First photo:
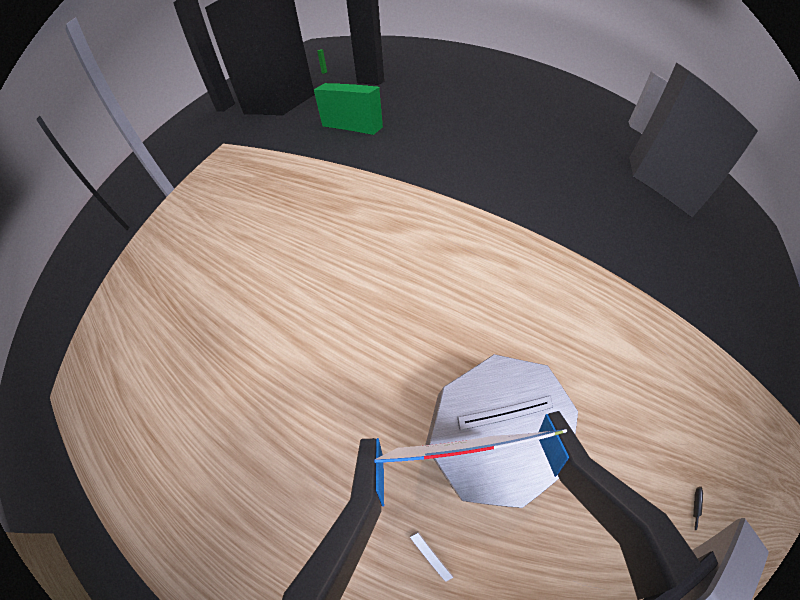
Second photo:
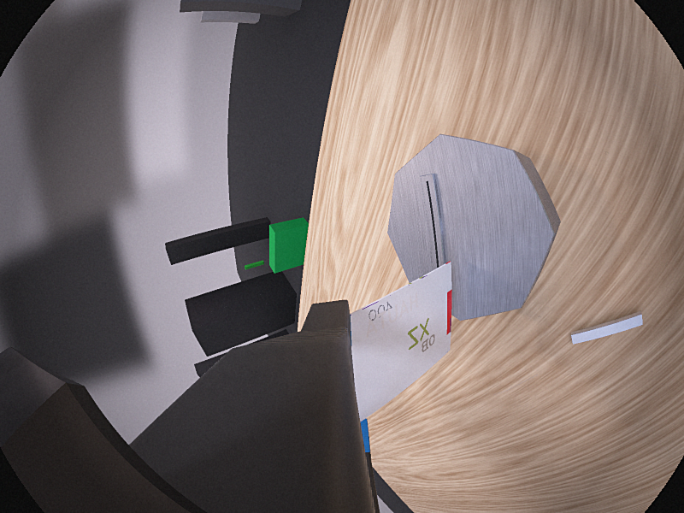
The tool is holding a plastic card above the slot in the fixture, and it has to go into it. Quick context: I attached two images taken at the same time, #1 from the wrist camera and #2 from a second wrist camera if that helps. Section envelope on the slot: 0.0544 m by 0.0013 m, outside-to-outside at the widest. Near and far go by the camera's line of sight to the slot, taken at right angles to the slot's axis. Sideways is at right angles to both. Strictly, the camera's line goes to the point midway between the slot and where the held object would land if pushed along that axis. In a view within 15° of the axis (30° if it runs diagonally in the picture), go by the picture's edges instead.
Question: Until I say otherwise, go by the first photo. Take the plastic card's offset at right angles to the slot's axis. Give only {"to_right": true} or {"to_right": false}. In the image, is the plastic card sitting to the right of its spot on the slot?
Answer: {"to_right": false}

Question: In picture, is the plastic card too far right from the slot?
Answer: No

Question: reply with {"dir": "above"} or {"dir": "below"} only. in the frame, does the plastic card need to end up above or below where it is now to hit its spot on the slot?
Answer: {"dir": "above"}

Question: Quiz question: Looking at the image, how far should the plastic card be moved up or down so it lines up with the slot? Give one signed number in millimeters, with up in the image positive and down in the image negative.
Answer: +15.4 mm

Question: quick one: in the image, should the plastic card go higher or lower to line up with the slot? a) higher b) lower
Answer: a

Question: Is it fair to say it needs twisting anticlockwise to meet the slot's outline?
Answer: Yes

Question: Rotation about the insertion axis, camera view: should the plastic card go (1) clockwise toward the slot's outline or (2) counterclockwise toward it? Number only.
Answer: 2
